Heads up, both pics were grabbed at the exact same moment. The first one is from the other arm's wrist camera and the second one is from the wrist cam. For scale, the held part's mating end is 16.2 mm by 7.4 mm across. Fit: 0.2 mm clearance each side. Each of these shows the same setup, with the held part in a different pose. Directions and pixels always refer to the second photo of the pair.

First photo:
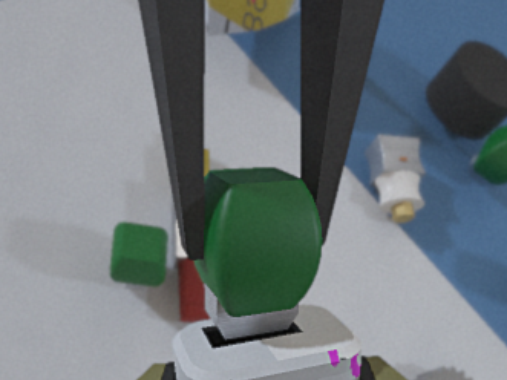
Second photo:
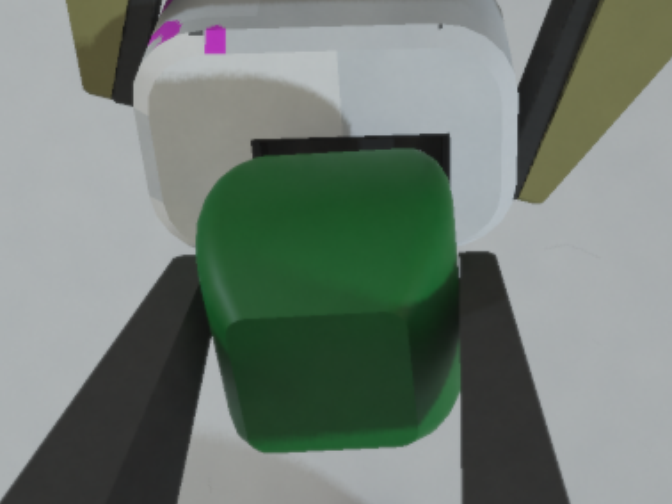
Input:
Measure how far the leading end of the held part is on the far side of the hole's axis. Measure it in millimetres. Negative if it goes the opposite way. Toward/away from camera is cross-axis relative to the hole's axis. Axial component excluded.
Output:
0.0

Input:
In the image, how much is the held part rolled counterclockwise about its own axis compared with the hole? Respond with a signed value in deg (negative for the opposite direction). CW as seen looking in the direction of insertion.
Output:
3

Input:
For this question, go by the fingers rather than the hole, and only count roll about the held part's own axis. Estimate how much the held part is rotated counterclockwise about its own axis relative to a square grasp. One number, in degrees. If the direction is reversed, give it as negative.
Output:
3
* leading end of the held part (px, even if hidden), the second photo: [352, 182]
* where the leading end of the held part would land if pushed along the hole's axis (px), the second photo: [352, 179]

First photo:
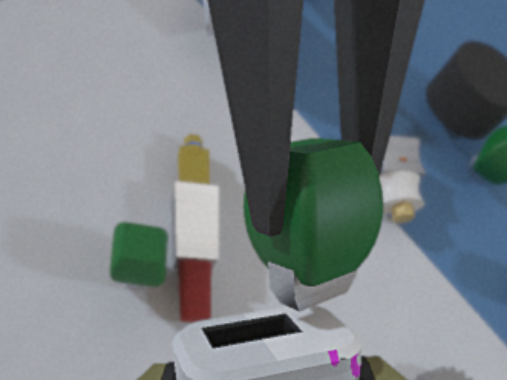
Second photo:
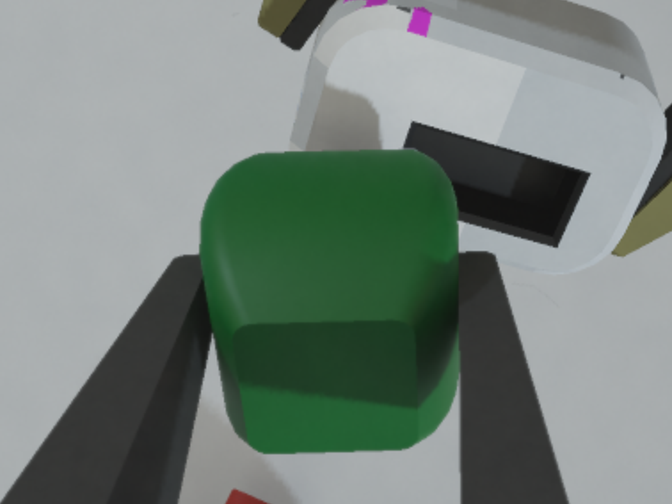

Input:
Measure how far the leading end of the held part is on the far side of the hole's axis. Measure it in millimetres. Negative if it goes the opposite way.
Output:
-2.7

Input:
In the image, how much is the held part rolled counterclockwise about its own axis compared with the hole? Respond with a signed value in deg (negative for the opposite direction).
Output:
19

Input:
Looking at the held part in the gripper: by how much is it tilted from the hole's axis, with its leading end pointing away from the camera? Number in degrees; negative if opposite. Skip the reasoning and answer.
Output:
-2

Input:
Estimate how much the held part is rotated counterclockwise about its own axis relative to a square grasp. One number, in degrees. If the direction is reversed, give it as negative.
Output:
0
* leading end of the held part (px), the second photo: [346, 177]
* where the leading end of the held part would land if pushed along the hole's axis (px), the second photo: [349, 155]

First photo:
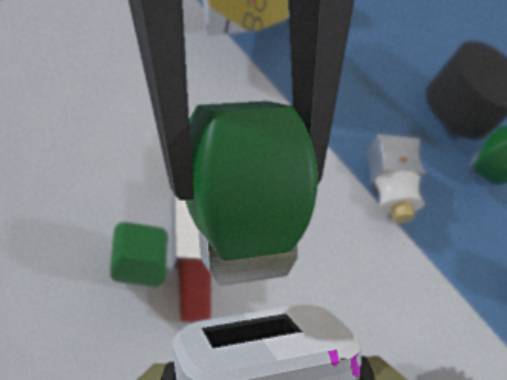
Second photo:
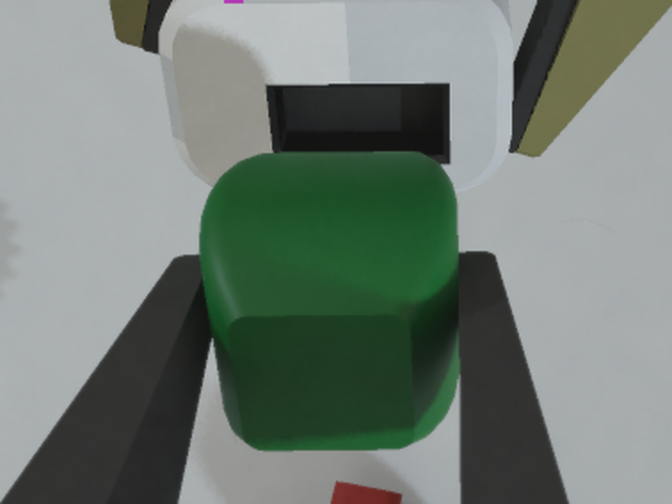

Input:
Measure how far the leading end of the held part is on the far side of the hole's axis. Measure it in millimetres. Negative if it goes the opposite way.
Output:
0.0

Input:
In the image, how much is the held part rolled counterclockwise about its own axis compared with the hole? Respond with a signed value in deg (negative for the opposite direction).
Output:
0

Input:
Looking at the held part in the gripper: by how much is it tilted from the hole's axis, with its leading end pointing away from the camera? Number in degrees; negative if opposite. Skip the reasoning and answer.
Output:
0

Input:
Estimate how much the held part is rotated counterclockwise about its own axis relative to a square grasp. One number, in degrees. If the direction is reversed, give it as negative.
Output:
0
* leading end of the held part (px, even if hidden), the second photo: [352, 182]
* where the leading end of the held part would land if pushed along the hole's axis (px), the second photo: [359, 125]

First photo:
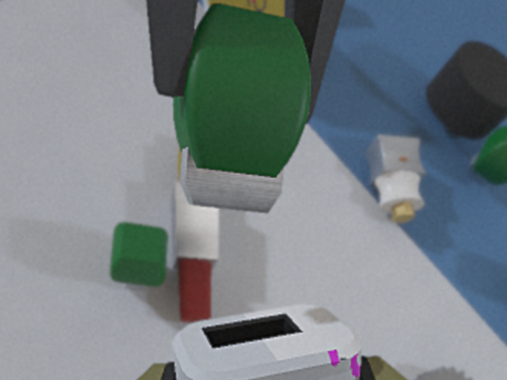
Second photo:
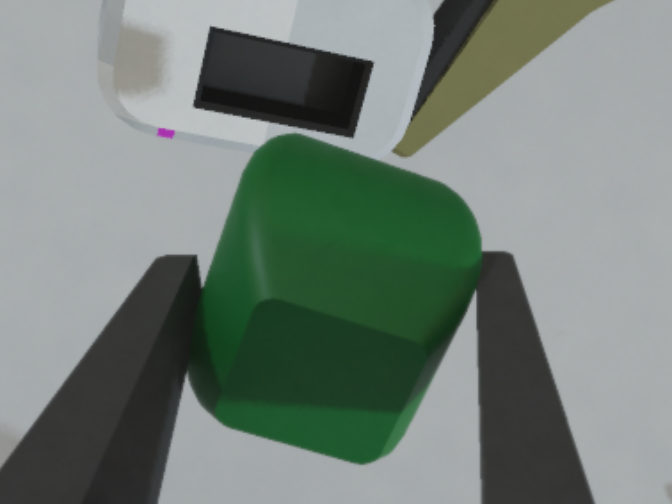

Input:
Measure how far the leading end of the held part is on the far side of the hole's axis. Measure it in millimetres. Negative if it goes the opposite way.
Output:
2.4

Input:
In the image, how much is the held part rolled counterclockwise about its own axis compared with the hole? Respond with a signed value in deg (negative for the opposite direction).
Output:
-4

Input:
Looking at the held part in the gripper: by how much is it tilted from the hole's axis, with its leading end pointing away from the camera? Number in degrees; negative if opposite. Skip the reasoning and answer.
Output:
-2

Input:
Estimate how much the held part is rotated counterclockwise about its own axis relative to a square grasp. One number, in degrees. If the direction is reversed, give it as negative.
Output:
-22
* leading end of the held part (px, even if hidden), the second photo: [348, 182]
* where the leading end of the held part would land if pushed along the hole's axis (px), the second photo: [310, 96]

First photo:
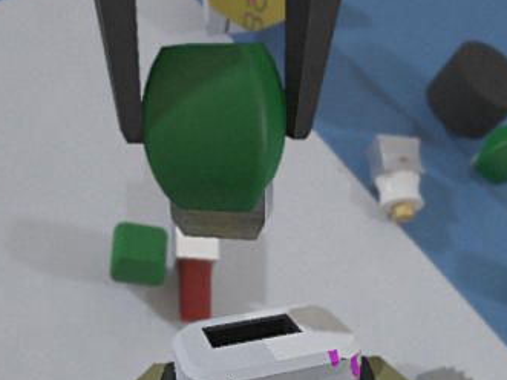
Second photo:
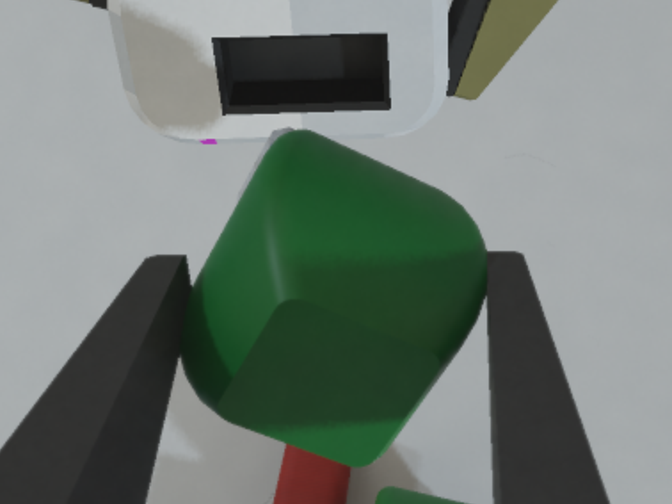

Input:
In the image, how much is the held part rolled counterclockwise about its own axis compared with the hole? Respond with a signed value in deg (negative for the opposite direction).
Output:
-31

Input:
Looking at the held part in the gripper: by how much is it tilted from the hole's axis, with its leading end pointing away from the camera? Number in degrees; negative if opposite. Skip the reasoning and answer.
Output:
2

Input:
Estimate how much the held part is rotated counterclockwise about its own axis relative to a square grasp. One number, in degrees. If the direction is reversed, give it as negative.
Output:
-30
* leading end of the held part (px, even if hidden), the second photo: [339, 180]
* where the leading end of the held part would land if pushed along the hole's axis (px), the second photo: [344, 76]

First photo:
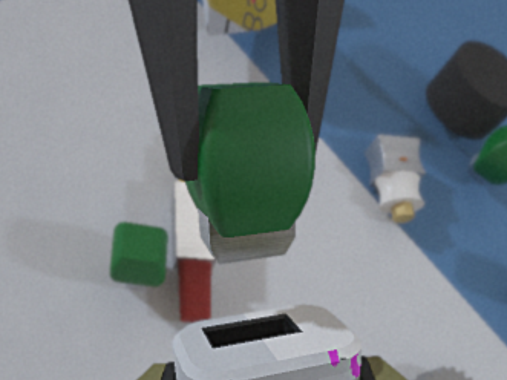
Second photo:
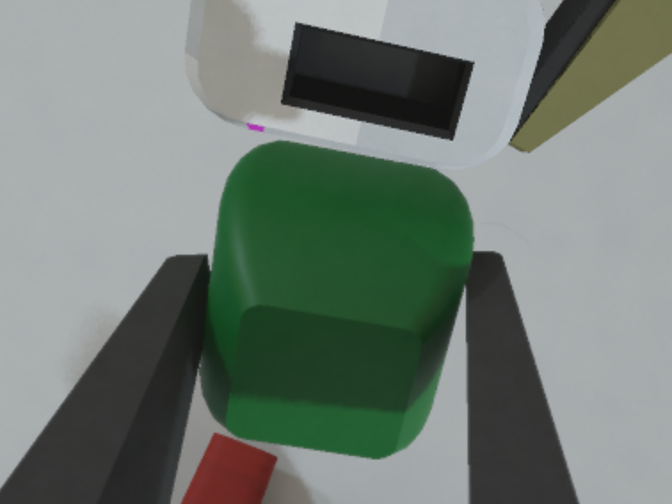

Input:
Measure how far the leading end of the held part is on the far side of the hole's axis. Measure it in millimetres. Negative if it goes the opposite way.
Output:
3.6

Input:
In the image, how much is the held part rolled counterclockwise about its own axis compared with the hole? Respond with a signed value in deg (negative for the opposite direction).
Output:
1

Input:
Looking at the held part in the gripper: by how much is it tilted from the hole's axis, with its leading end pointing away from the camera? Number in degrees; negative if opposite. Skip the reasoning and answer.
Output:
0

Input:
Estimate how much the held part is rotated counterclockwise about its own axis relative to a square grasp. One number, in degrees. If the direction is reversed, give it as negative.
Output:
-13
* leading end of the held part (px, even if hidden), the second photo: [350, 182]
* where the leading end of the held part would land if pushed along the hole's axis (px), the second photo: [359, 113]
